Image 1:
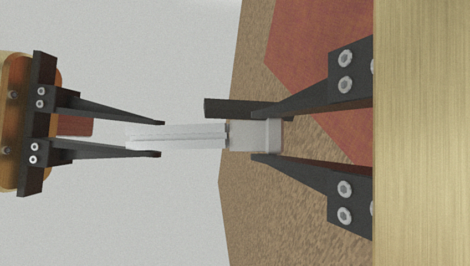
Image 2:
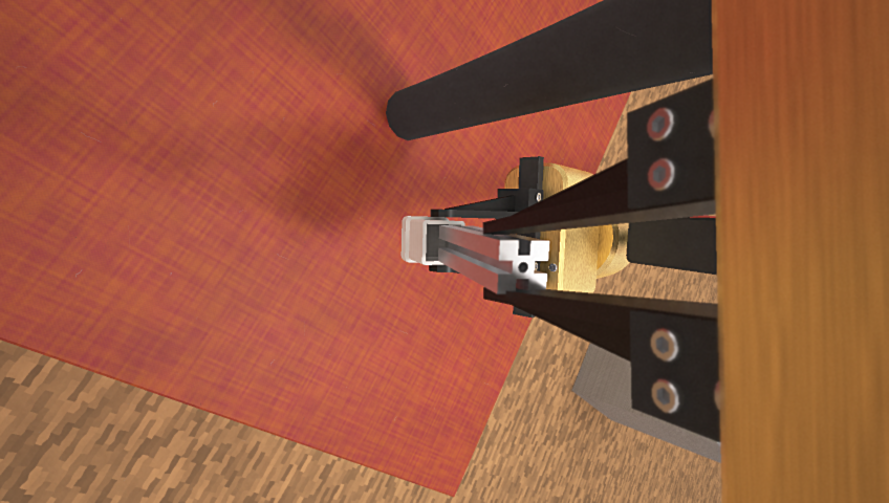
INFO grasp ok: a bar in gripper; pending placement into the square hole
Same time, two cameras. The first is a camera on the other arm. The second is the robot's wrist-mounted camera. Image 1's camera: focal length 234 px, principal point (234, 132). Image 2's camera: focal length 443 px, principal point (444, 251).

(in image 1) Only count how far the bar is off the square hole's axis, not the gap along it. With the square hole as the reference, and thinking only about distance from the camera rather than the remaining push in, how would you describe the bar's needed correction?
Further from the camera

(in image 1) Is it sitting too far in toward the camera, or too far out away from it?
Too far in toward the camera

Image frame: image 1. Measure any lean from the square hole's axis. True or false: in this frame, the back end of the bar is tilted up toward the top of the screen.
False

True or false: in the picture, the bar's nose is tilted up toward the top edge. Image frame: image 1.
True

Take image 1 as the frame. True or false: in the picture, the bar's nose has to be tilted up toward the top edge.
False

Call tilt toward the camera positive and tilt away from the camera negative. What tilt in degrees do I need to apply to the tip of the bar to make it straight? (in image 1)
-4.0°

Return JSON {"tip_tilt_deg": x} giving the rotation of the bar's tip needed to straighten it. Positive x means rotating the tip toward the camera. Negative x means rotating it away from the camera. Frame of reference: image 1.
{"tip_tilt_deg": -4.0}

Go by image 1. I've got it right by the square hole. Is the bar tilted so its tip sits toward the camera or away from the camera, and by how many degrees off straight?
Tip toward the camera, 4.0°
